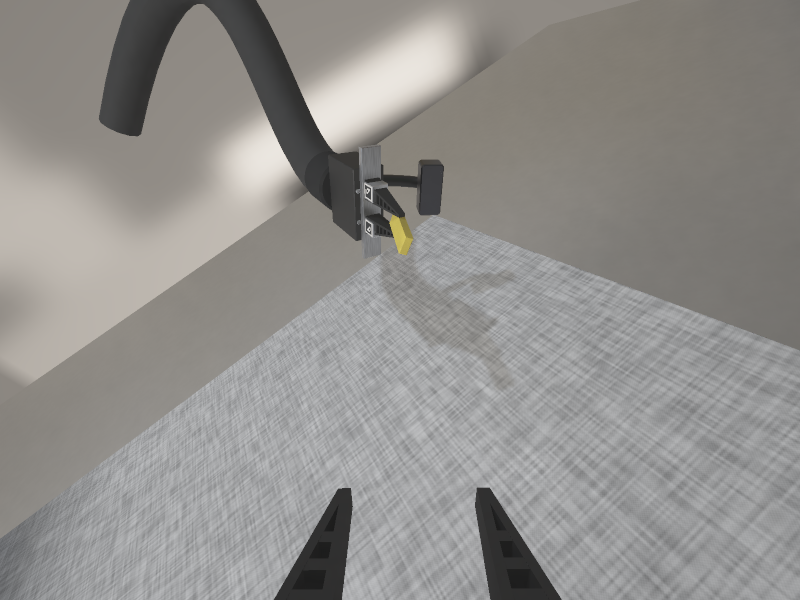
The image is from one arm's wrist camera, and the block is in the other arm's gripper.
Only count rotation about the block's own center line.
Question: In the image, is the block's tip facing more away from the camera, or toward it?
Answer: Toward

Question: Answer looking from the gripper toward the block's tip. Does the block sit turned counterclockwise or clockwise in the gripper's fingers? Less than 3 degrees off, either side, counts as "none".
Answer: Counterclockwise

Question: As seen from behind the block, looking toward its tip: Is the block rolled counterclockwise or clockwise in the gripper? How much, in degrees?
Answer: 18 degrees counterclockwise

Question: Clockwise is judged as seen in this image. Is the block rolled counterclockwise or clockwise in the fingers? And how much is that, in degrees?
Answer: 18 degrees clockwise
